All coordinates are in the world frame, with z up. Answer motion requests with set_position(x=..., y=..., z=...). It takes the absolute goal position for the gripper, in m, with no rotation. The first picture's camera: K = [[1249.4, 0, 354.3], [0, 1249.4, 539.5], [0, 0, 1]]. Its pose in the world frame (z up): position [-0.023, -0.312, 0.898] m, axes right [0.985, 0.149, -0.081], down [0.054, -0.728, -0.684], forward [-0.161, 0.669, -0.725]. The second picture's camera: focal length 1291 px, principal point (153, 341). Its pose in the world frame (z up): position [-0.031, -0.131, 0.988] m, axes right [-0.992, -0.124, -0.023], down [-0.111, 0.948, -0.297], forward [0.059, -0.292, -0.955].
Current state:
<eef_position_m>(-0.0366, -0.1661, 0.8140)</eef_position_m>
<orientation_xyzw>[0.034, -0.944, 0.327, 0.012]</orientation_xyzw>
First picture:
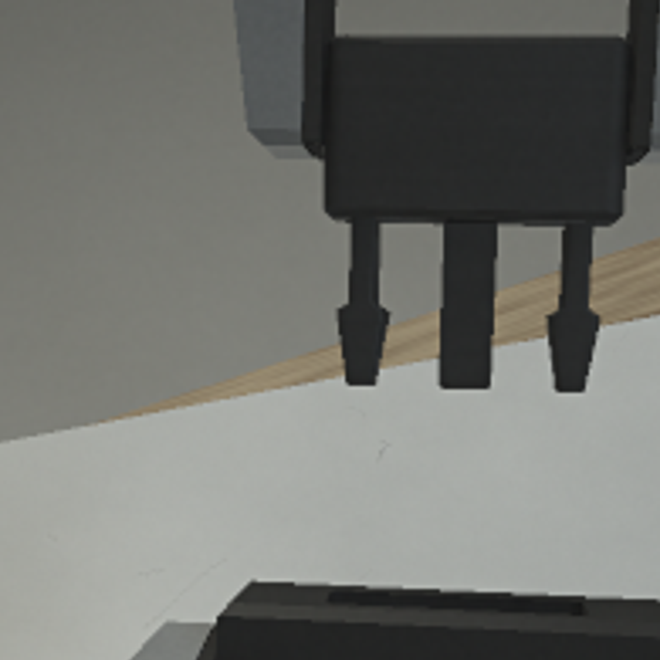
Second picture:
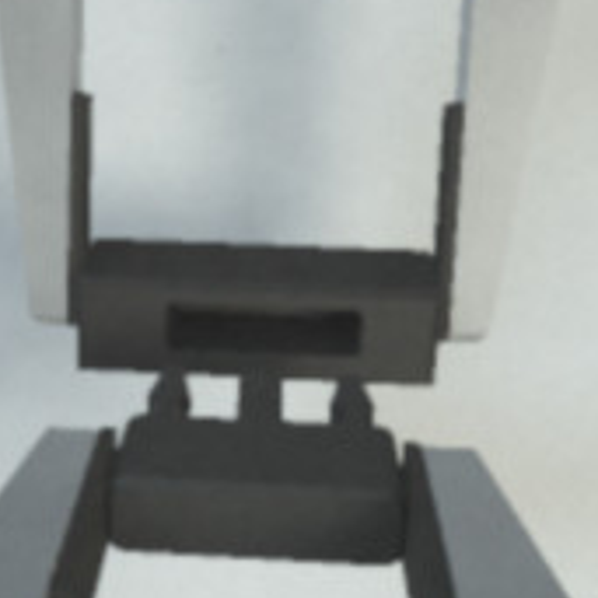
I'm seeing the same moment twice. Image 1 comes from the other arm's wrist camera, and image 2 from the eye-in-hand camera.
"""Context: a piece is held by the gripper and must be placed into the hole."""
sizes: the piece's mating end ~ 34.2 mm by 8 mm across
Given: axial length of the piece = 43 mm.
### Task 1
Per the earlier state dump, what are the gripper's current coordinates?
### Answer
(-0.0366, -0.1661, 0.8140)
